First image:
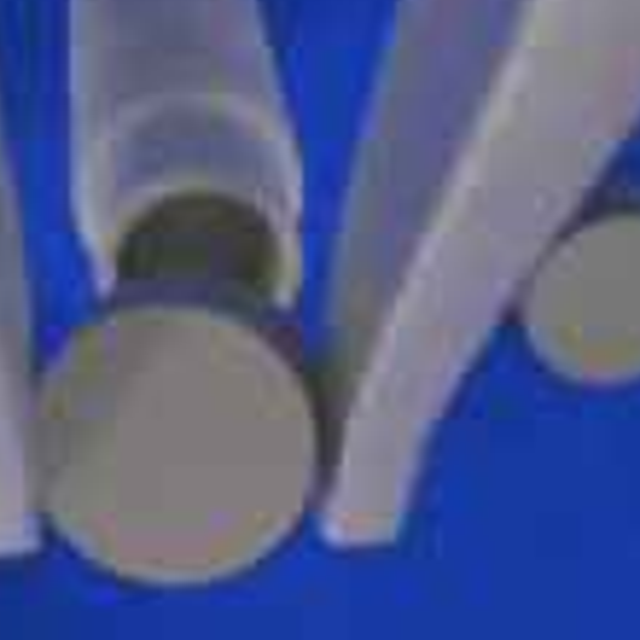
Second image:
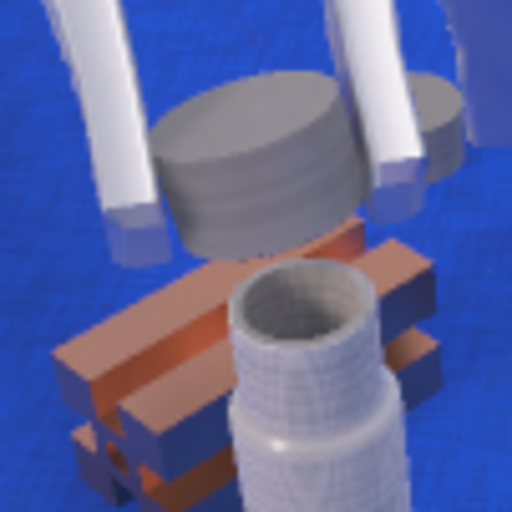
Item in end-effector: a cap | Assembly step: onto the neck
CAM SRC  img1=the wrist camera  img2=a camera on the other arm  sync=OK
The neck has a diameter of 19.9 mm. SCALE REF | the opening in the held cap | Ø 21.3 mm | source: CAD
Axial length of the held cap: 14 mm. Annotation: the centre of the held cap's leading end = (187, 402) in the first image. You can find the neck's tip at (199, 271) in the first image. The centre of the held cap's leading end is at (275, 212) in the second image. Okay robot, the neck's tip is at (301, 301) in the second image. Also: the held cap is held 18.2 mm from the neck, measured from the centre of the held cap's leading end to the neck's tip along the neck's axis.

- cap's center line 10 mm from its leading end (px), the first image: (175, 435)
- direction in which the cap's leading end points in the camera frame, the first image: [0.14, -0.42, 0.90]
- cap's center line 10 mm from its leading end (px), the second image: (251, 142)
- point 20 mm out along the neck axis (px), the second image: (285, 179)
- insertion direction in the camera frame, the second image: [0.01, 0.78, 0.63]
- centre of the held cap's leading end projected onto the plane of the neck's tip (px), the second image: (290, 323)
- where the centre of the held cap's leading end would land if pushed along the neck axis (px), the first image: (176, 312)
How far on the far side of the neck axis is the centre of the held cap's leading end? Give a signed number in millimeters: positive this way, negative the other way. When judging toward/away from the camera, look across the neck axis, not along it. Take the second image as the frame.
-4.5
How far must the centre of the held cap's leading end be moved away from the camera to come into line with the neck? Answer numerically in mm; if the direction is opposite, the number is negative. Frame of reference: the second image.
4.5
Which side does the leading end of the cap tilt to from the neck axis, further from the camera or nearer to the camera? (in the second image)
nearer
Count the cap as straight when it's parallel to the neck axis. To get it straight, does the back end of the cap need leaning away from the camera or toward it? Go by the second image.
Toward the camera
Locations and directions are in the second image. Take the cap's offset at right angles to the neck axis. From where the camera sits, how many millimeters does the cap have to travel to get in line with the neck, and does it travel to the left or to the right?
1.8 mm, to the right
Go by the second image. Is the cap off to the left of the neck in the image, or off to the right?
It's off to the left.
